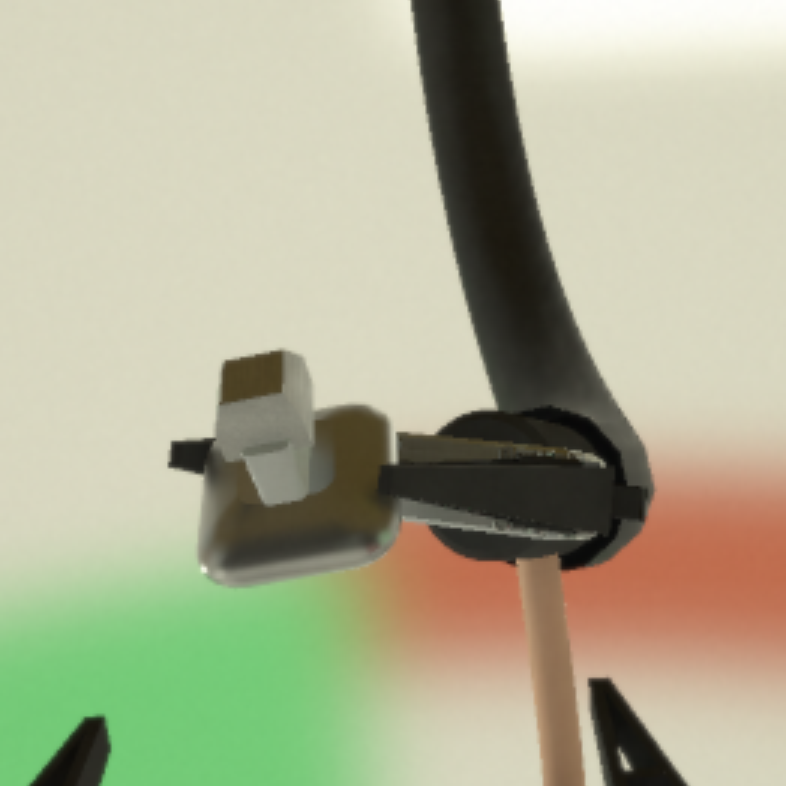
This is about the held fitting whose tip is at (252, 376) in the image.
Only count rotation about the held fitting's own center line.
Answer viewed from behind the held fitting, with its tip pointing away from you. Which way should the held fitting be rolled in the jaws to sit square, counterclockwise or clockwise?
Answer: Counterclockwise
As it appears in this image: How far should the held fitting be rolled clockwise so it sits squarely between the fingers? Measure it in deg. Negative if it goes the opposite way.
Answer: 22
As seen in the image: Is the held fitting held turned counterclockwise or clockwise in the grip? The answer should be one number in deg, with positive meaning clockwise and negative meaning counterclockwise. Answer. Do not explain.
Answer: -22
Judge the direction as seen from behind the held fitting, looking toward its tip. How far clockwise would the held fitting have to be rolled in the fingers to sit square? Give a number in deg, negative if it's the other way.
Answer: -22
